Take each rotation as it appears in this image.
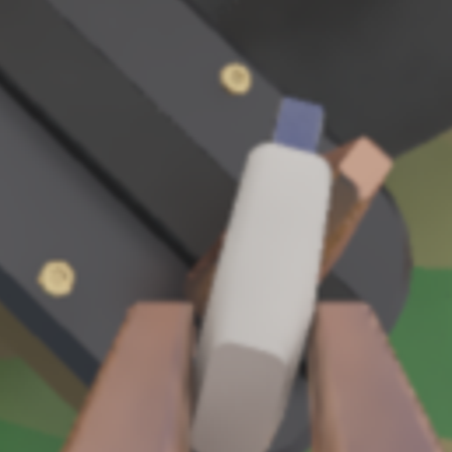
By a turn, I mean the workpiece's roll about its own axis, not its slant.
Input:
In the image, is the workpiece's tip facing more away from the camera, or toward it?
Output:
Away

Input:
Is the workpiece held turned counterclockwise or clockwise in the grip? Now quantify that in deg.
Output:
12 deg clockwise

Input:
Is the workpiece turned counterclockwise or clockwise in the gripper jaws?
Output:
Clockwise
